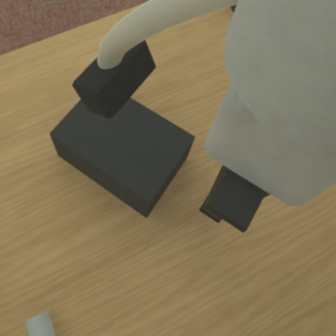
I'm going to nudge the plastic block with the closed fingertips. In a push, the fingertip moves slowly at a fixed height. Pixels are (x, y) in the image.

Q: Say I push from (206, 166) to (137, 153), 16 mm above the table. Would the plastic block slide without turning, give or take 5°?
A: Yes
